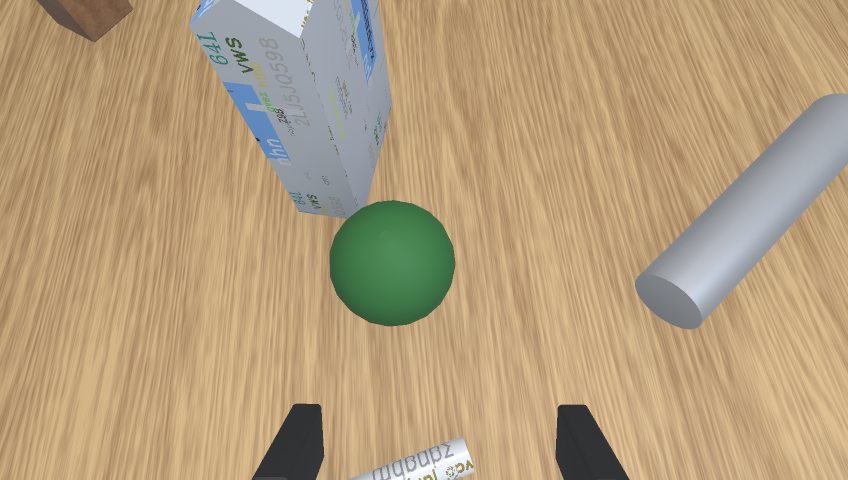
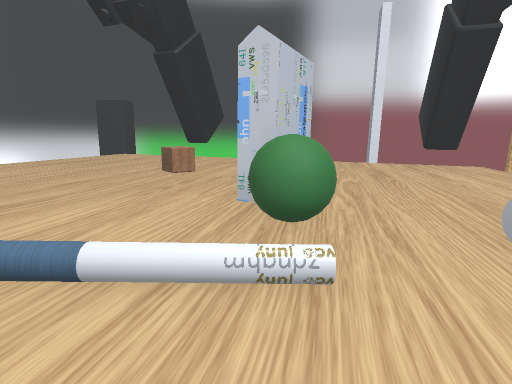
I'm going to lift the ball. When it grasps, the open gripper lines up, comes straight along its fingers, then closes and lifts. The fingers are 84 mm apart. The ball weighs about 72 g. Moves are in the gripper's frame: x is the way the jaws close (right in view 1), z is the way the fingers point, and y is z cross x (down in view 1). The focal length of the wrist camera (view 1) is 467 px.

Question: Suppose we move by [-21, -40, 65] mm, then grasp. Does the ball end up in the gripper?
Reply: Yes

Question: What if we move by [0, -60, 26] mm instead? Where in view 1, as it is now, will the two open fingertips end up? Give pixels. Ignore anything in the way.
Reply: [330, 255] and [546, 253]

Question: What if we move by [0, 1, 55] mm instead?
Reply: [350, 365] and [526, 365]
